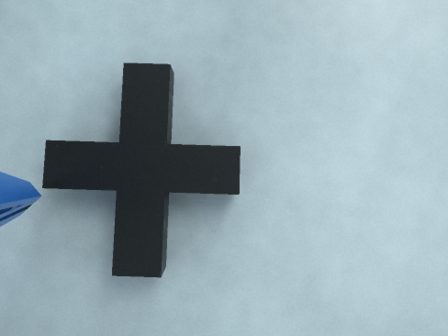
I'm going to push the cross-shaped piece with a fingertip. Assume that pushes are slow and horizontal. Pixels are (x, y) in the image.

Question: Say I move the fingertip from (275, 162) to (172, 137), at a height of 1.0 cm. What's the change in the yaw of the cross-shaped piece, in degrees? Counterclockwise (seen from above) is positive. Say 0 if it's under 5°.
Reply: 20
